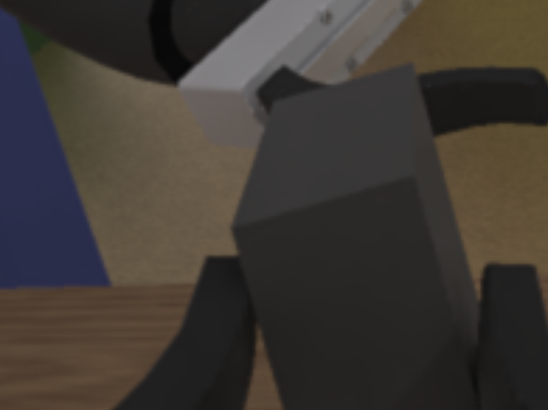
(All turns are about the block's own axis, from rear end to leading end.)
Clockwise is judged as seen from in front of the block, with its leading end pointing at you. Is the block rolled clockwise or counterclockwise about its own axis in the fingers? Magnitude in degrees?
19° clockwise
